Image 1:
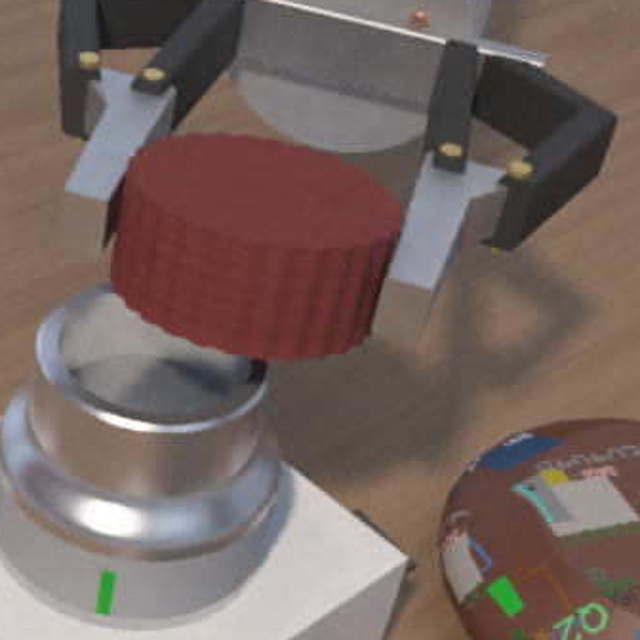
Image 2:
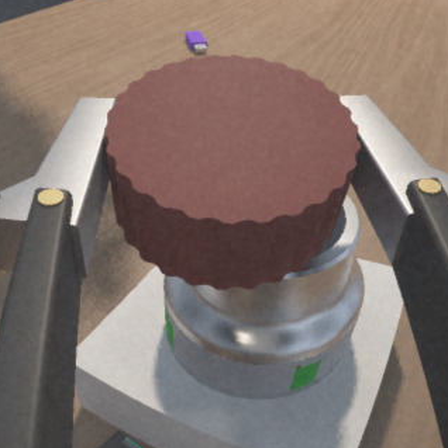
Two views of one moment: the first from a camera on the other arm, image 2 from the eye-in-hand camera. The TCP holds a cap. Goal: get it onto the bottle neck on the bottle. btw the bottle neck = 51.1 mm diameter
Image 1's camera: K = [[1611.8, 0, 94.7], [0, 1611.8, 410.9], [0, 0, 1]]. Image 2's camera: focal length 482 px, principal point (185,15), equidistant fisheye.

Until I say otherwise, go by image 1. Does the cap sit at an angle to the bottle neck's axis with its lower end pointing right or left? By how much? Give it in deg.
1 degree left

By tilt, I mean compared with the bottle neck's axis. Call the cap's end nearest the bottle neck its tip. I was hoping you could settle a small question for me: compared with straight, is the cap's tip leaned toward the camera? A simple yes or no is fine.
Yes

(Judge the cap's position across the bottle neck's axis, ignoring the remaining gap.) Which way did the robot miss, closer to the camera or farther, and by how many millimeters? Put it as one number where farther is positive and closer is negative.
+6.2 mm

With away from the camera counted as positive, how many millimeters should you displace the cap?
-6.2 mm
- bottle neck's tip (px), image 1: (154,349)
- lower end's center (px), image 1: (242,293)
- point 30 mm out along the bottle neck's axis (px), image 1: (173,235)
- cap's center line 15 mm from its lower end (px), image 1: (256,229)
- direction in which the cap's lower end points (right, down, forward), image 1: [-0.15, 0.85, 0.51]
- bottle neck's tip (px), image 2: (274,212)
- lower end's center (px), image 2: (226,194)
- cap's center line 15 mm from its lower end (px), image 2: (230,152)
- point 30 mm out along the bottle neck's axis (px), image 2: (284,123)
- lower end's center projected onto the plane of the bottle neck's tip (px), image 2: (224,234)
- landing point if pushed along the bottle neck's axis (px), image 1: (232,345)
